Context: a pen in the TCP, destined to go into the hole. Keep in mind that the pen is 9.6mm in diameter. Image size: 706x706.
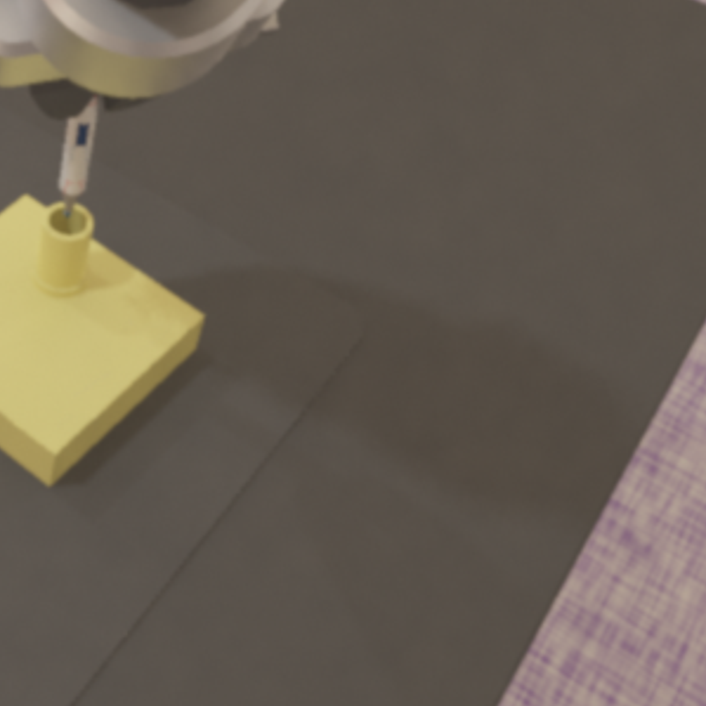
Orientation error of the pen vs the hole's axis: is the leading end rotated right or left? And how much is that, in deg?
0°
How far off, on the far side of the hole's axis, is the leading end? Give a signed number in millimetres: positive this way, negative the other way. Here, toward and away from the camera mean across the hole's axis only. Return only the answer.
1.3
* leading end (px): (67, 218)
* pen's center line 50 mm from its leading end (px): (81, 126)
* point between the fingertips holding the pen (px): (87, 97)
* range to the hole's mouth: 55.1 cm
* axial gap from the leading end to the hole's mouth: 0.2 mm
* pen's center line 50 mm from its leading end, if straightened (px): (81, 126)
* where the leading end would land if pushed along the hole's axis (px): (67, 218)
